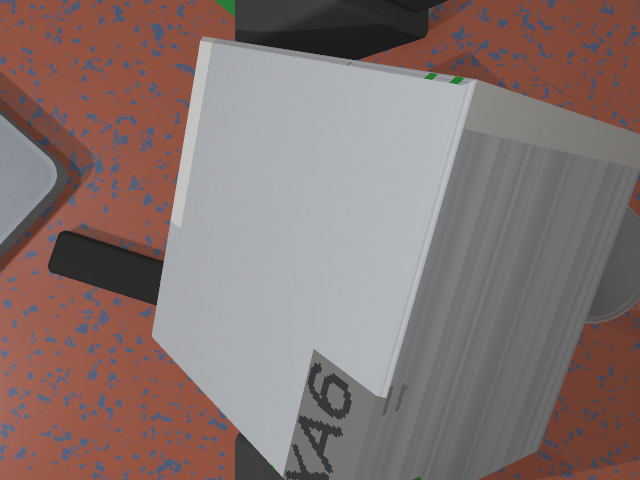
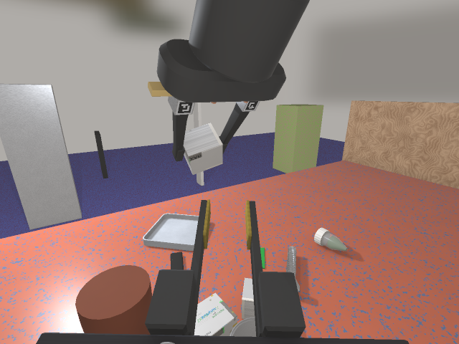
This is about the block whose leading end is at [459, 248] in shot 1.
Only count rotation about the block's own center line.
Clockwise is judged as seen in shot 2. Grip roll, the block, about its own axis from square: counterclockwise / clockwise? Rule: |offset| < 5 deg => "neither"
Counterclockwise

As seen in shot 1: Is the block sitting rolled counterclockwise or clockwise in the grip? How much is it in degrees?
Clockwise, 19 deg

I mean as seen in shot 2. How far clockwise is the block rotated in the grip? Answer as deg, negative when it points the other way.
-19
